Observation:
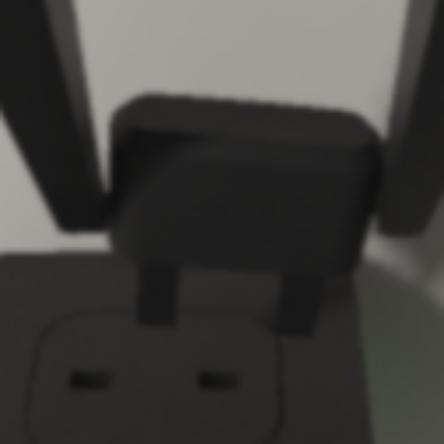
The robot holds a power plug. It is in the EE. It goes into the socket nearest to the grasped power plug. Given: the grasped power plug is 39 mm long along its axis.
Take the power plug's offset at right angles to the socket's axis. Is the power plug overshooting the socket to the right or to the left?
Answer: right

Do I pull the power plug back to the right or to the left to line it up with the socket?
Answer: left

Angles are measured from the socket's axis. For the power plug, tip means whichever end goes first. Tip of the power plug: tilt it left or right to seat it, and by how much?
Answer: Right by 5°

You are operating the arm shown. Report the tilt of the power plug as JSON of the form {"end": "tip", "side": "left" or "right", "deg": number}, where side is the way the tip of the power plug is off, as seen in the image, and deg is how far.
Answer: {"end": "tip", "side": "left", "deg": 5}
